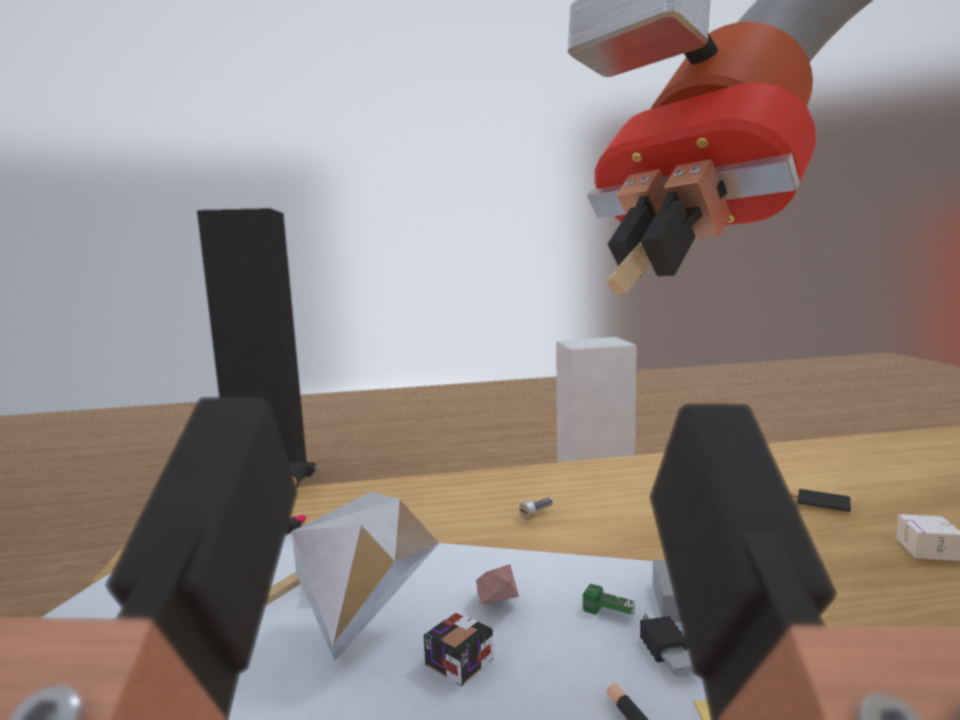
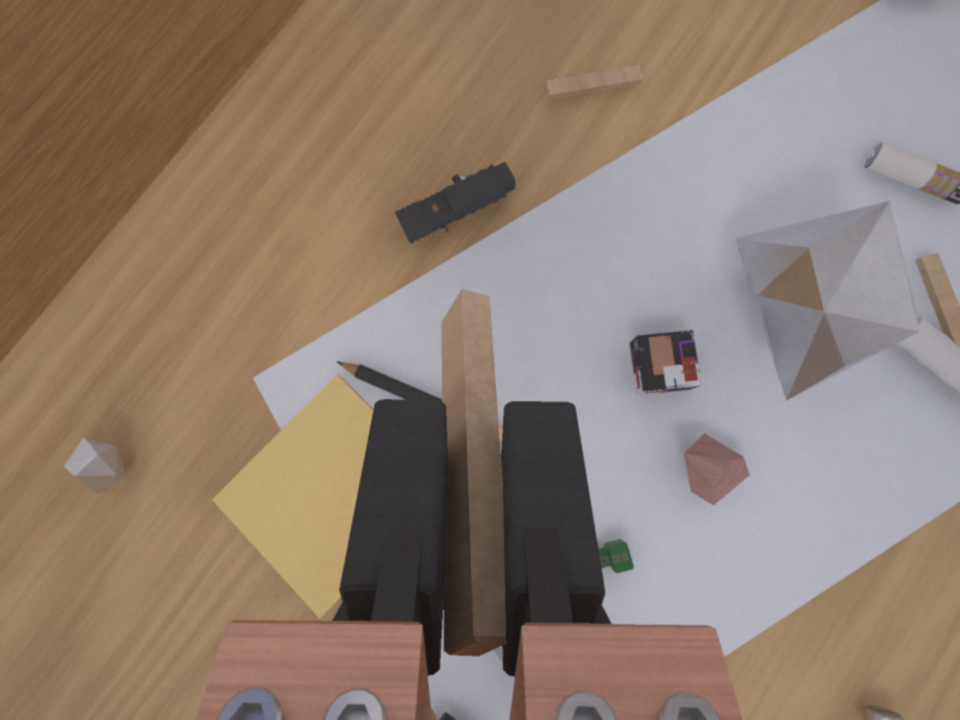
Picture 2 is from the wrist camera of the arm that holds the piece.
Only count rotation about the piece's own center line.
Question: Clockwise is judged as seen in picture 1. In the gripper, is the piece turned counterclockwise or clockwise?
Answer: Counterclockwise

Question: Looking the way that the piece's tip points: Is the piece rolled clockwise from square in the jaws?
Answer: Yes

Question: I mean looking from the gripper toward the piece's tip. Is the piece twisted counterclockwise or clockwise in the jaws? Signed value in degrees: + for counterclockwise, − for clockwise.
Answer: -23

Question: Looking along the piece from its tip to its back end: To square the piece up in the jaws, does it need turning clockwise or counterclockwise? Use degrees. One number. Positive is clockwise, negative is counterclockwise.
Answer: 23
